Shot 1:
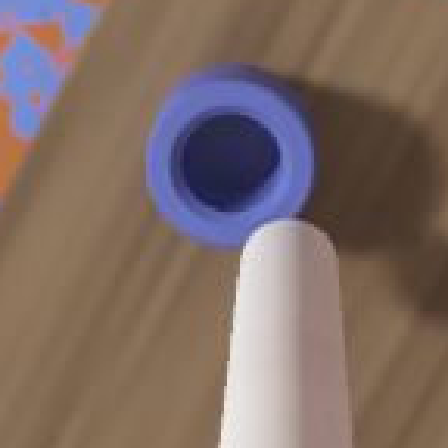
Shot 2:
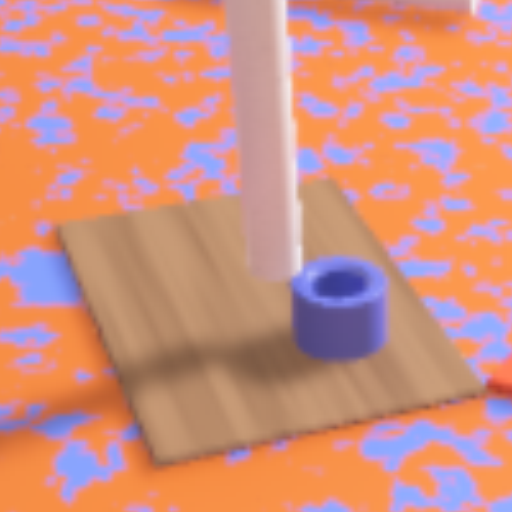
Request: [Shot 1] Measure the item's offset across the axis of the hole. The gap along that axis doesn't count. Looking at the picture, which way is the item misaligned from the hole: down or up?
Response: Down

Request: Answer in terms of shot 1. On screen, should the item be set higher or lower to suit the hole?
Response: higher

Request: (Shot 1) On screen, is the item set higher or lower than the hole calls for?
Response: lower

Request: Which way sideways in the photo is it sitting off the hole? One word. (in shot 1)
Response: right
